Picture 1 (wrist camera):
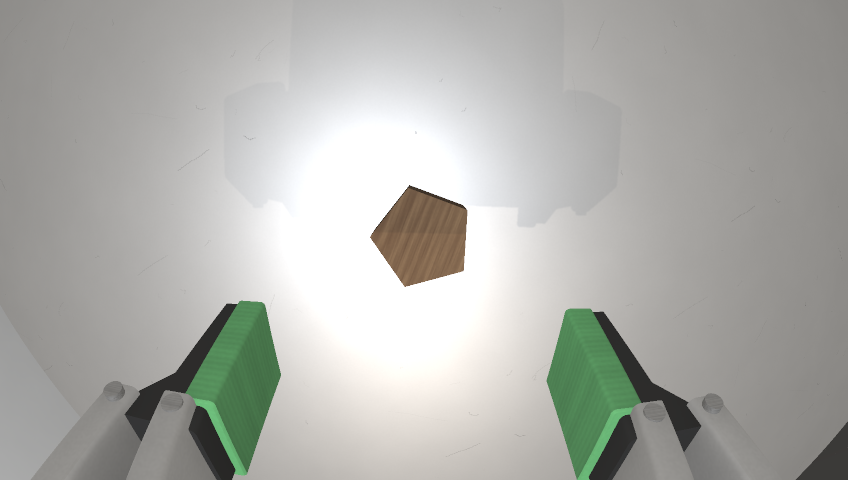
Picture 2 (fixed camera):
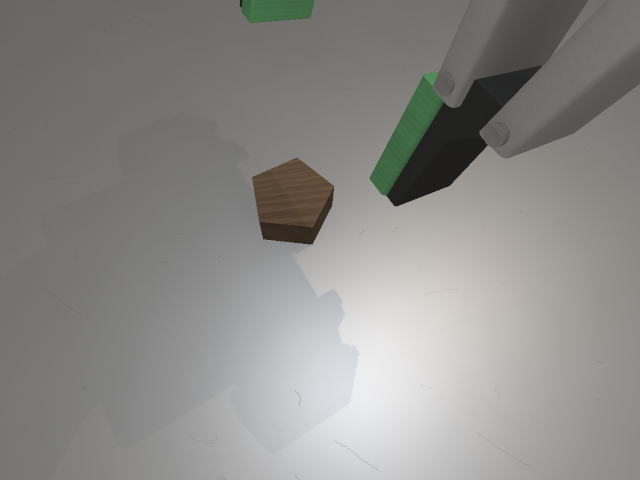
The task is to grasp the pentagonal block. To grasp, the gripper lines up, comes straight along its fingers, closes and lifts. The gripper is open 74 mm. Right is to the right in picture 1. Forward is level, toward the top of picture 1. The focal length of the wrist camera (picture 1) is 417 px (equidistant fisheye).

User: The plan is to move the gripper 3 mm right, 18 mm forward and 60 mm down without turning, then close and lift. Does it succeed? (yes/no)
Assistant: yes

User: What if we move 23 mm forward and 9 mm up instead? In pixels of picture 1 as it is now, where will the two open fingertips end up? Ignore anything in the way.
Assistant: [251, 264] and [576, 271]

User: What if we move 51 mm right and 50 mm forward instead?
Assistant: [472, 142] and [726, 166]

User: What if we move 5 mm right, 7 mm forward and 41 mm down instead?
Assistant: [324, 275] and [536, 279]

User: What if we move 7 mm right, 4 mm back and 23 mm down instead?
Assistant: [320, 324] and [553, 327]
